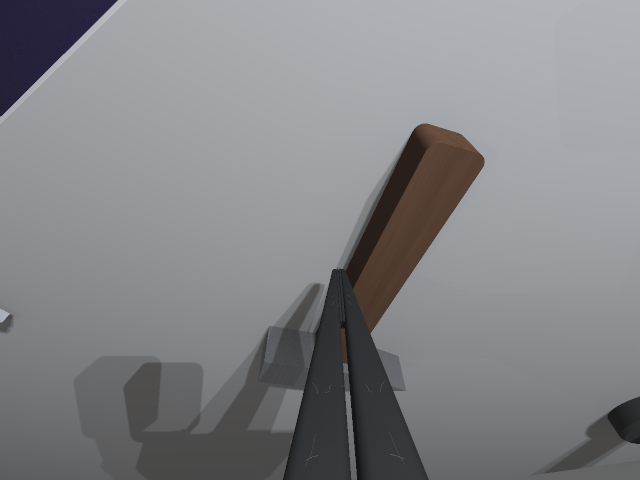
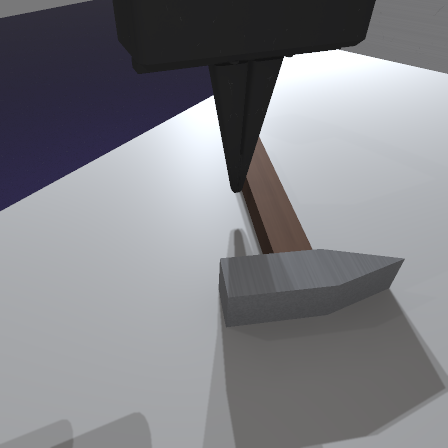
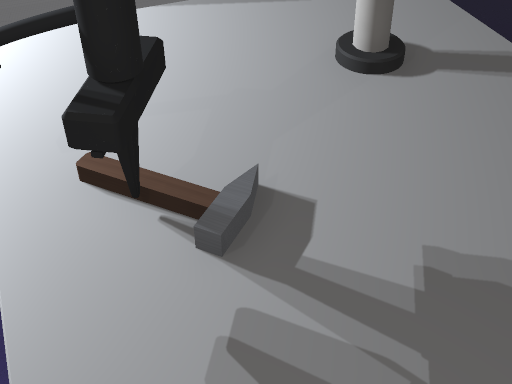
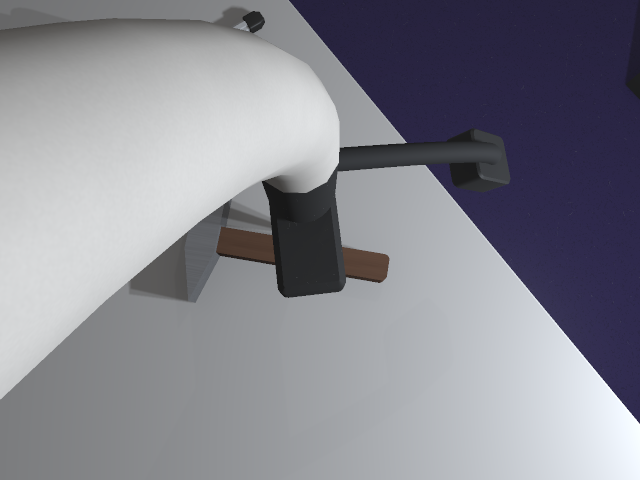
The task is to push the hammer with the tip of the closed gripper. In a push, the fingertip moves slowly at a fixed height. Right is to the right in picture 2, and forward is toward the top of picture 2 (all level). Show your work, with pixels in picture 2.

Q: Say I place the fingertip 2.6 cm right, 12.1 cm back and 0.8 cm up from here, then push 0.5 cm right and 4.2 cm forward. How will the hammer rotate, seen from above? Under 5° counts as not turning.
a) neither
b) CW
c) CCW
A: Center of mass: (292, 274)
Path: (295, 327) to (294, 263)
The line of the push goes through the center of mass.
That leaves almost no lever to turn it.
Answer: a
